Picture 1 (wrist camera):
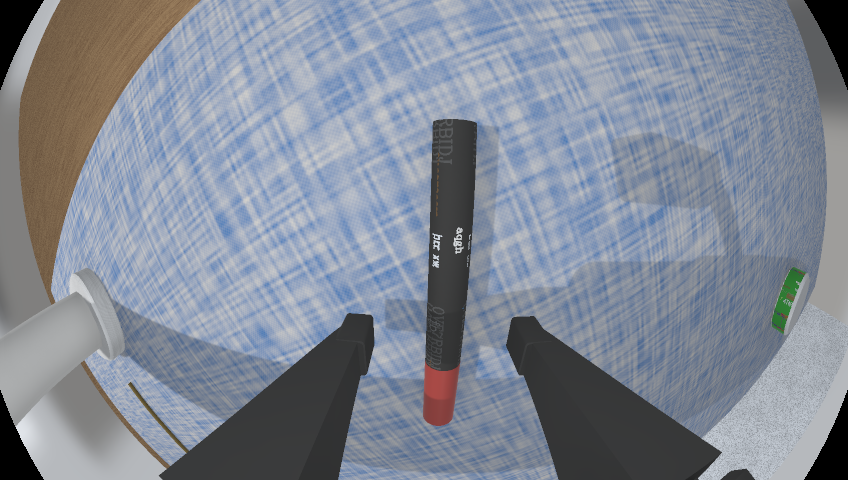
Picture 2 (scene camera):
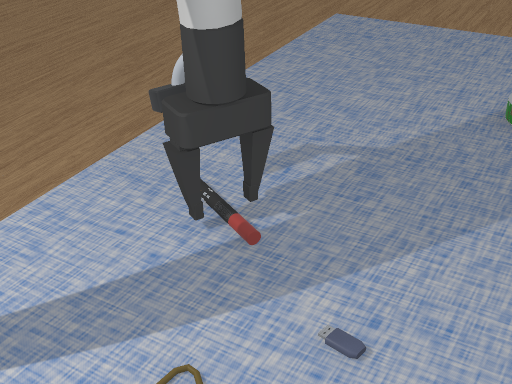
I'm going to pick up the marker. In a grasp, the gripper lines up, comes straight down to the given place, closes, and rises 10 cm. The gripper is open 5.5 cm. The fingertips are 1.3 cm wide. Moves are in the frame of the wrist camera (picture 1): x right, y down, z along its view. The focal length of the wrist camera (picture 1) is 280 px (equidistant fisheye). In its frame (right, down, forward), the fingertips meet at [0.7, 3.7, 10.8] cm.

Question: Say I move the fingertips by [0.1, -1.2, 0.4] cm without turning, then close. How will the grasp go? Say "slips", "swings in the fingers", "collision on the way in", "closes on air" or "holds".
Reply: holds
